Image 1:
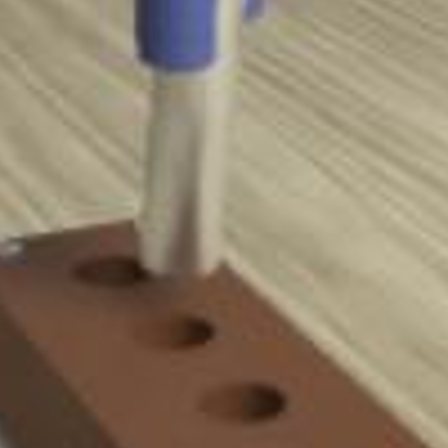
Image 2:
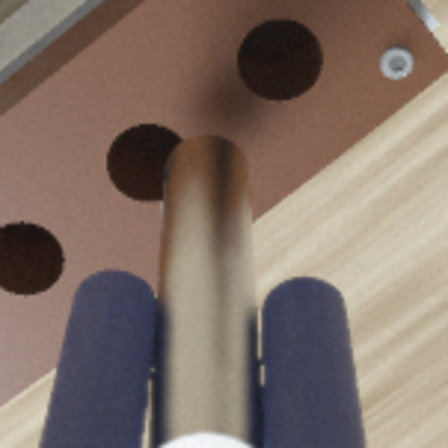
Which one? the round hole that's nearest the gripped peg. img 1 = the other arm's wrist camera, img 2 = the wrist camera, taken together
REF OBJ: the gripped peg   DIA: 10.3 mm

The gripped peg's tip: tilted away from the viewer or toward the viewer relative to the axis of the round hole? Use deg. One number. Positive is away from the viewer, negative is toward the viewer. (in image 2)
-6
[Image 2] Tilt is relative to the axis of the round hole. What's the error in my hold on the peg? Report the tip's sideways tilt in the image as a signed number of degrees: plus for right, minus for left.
2°
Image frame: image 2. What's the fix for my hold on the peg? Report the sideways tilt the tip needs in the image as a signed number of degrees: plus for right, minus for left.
-2°
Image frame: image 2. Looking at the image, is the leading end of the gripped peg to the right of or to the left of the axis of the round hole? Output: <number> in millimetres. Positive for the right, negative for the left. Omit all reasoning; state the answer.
7.2
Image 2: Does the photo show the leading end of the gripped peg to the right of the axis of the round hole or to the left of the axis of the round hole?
right
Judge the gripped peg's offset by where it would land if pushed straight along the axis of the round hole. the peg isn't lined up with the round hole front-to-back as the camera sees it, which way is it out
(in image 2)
forward, toward the camera
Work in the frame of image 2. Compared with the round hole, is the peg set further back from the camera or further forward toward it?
Further forward
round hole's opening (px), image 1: [173, 332]
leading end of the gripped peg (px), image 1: [178, 259]
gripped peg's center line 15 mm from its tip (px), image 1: [188, 153]
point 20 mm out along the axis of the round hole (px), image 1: [170, 186]
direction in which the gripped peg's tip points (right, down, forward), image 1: [-0.18, 0.88, 0.45]
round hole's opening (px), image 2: [148, 163]
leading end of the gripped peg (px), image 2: [206, 172]
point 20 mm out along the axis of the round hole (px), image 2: [146, 224]
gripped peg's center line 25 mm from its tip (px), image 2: [206, 279]
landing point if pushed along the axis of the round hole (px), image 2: [205, 152]
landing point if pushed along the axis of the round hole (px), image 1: [179, 308]
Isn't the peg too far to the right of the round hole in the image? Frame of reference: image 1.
Yes
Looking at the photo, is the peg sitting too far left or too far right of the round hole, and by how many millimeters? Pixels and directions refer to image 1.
Too far right, 0.8 mm
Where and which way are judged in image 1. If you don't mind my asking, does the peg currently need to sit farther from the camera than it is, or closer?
closer
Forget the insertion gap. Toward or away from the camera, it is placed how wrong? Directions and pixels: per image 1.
Too far away from the camera
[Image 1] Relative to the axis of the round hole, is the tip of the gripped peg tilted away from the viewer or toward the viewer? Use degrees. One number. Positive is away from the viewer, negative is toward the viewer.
3
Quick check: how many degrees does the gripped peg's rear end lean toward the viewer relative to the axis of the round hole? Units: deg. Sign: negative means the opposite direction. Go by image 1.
3
